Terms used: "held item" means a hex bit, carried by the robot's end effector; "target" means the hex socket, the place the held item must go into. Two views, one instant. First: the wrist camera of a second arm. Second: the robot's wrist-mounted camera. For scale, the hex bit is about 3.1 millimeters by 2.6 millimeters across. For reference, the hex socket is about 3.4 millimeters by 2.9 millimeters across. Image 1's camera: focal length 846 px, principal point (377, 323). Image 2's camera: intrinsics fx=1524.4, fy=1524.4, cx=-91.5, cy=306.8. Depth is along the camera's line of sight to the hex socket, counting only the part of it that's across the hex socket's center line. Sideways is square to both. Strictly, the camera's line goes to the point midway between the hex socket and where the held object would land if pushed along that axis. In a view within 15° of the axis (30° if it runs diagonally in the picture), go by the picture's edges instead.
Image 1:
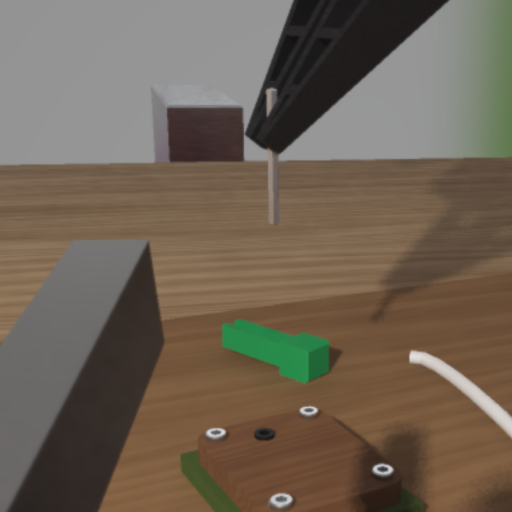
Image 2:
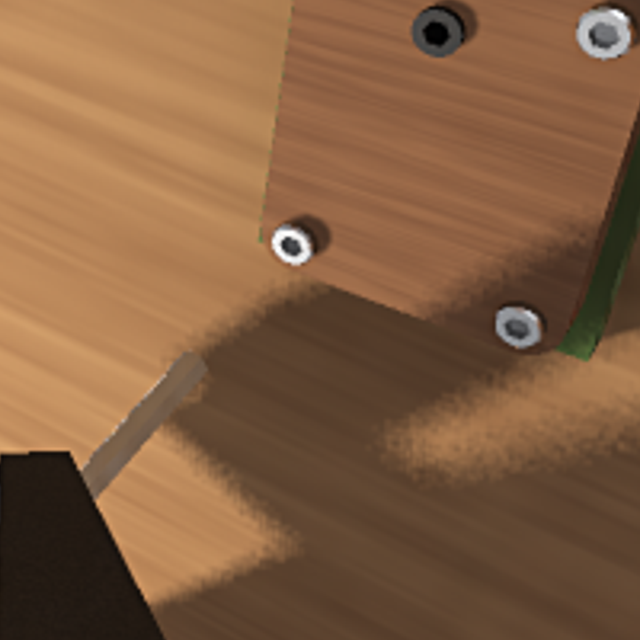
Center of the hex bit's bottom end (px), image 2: (194, 362)
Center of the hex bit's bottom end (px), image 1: (274, 223)
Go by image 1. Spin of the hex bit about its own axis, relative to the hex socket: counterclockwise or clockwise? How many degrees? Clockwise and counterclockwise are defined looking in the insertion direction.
Unclear from this view: probably between 22.0° clockwise and 11.0° counterclockwise. A closer look or another angle would help.
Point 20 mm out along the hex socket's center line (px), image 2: (368, 110)
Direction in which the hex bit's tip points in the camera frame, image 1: [-0.03, 0.91, 0.42]
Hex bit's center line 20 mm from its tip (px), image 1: (272, 150)
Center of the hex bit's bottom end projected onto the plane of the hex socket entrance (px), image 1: (275, 435)
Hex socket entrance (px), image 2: (436, 33)
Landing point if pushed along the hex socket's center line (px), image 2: (448, 63)
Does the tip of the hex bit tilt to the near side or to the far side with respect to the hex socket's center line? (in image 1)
Far side
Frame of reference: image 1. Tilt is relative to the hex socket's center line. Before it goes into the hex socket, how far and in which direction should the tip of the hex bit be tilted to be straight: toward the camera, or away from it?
5.1° toward the camera
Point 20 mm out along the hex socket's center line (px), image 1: (263, 371)
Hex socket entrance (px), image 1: (264, 432)
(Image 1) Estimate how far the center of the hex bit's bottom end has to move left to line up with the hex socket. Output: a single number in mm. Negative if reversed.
3.4
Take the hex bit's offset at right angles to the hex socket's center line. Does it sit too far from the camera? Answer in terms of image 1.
No.
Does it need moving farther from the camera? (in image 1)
Yes.
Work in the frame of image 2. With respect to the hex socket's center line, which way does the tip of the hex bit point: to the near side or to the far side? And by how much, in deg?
5.1° to the near side
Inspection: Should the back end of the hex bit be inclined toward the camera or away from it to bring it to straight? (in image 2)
The back end should be inclined 5.1° toward the camera.
